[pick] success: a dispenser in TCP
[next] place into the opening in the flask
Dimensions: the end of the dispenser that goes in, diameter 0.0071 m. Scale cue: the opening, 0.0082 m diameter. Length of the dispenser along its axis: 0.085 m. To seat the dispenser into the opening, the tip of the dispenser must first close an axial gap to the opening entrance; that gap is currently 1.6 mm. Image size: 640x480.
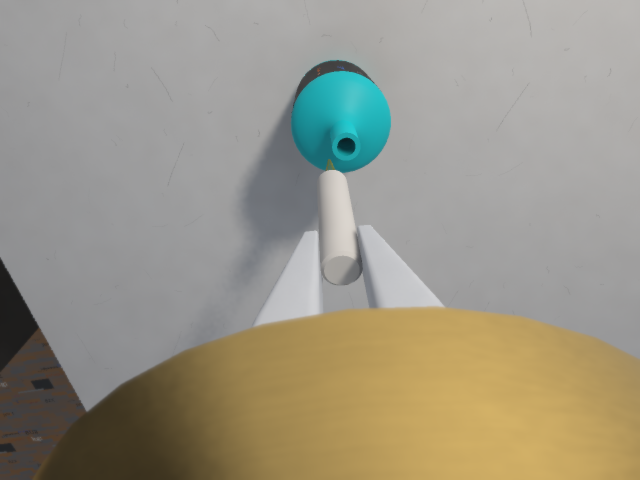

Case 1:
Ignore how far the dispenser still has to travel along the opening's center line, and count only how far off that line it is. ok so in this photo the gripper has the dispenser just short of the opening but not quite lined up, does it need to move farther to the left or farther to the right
farther to the right
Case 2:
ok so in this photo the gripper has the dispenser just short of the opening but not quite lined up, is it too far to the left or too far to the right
too far to the left
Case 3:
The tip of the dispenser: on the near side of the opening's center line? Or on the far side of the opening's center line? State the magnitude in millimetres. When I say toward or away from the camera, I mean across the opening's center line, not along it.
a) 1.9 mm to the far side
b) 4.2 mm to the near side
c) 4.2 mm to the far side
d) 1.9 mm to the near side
c
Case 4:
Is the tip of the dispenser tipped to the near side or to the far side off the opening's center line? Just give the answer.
near side
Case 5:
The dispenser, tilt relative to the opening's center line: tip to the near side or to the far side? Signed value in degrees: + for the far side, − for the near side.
-4.3
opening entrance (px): [346, 146]
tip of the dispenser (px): [329, 160]
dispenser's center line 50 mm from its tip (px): [335, 213]
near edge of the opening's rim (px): [344, 137]
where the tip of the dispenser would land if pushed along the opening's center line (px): [329, 159]
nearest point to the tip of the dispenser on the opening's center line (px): [346, 147]
